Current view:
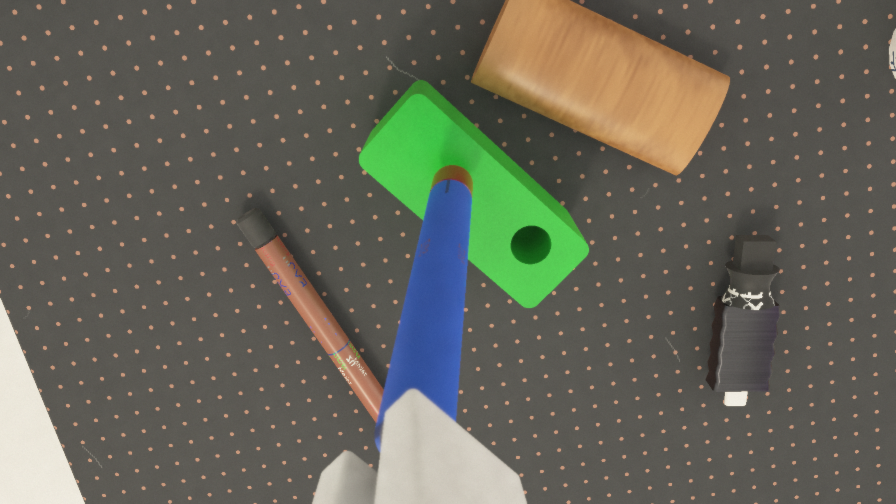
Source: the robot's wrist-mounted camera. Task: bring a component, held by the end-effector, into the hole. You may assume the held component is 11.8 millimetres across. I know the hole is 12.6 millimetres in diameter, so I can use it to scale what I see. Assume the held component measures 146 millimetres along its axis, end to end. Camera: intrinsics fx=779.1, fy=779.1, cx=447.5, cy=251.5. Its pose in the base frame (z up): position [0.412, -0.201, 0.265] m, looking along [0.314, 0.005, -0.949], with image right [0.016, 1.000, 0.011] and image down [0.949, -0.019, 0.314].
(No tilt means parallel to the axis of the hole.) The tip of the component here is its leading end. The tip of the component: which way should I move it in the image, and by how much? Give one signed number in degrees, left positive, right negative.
5°

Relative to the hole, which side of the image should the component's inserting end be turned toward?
Left

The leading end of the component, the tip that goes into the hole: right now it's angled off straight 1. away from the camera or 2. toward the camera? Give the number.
2

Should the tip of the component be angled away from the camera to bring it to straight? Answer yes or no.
yes
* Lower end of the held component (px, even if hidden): [452, 183]
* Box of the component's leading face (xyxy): [435, 167, 469, 199]

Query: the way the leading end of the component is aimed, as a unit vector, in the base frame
[-0.08, 0.06, -0.99]
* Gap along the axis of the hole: 7 mm

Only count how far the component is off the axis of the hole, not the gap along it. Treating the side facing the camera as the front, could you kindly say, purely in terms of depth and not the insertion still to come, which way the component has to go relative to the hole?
Toward the back

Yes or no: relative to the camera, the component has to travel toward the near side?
No

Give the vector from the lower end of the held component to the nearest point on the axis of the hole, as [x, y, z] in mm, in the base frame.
[21.5, 23.8, 0.0]
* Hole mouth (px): [530, 245]
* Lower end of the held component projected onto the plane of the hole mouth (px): [452, 177]
